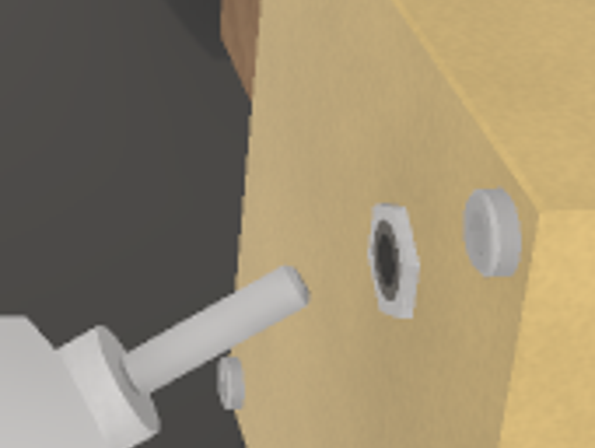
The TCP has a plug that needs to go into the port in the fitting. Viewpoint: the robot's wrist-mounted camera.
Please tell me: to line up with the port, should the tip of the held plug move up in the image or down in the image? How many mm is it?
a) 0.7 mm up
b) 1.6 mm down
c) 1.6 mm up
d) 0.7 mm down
c
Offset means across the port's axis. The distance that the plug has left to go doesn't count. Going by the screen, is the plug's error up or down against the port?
The error is down on the screen.
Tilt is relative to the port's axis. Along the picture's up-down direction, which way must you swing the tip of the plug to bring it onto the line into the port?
Downward
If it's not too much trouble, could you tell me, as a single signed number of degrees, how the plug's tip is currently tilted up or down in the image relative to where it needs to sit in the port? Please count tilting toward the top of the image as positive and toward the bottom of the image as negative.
+26°
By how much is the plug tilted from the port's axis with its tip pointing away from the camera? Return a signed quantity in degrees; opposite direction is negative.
-21
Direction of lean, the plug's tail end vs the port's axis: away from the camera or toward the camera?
Away
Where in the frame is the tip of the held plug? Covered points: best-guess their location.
(302, 281)
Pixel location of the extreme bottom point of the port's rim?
(389, 287)
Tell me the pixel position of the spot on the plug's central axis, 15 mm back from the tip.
(156, 362)
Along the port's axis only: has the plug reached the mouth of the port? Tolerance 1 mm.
No
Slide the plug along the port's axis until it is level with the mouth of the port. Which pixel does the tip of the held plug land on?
(391, 278)
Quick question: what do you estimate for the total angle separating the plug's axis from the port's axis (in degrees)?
33°
